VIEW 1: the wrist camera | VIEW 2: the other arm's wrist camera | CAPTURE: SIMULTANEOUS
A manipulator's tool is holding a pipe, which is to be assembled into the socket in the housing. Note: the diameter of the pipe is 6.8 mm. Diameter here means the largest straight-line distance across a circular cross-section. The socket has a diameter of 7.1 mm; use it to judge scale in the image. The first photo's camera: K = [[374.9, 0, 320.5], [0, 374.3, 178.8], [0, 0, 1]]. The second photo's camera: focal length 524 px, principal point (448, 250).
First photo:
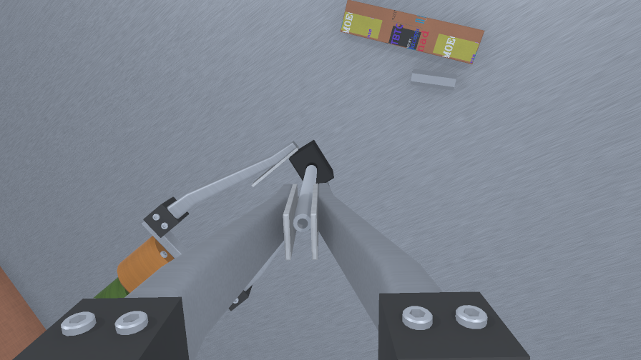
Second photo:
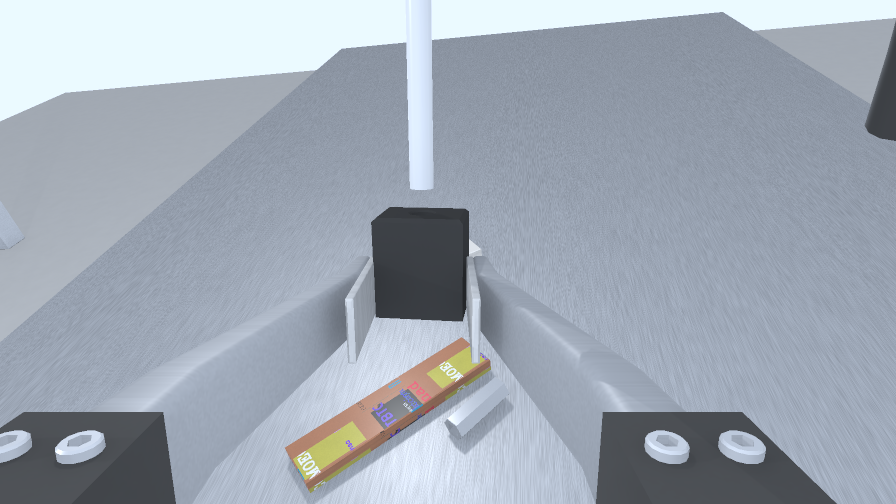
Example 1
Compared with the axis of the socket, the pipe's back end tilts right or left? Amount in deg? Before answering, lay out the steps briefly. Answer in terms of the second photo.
Leading end at (421, 188)
30 mm back along its center line: (419, 78)
If it were straight, that would be at (419, 78)
The difference has a component of 0.1 px right
At about 3.68 px/mm, that's 0.1 / 3.68 = 0.0 mm
Its back end leans asin(0.0 / 30) = 0° that way
Final answer: 0°
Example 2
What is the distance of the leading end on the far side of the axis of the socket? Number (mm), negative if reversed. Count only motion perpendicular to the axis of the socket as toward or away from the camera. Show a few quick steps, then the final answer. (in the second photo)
Leading end at (421, 188), socket at (422, 212)
Gap along the axis ≈ 7.2 mm
Pushed straight in, it lands at (422, 212)
Its miss has a component of 0.0 px toward the camera
Scale that way ≈ 0.68 px/mm
Offset = 0.0 / 0.68 = 0.0 mm
Final answer: 0.0
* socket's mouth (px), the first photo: (311, 168)
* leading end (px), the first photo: (311, 170)
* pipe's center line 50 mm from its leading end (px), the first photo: (308, 189)
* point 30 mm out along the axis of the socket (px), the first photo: (310, 177)
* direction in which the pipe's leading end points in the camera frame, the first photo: [0.01, -0.20, 0.98]
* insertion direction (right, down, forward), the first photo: [0.01, -0.20, 0.98]
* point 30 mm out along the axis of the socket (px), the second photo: (420, 105)
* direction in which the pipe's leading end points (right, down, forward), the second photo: [0.00, 0.96, 0.27]
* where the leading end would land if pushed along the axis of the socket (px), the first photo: (311, 168)
